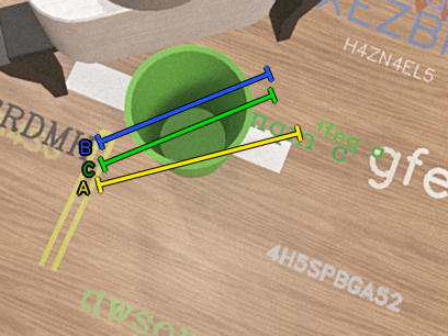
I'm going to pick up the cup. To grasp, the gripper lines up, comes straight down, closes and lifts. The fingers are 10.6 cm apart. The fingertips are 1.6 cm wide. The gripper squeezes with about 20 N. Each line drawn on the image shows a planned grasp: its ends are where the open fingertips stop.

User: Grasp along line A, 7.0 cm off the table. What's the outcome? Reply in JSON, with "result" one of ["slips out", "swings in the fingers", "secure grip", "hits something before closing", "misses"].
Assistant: {"result": "slips out"}
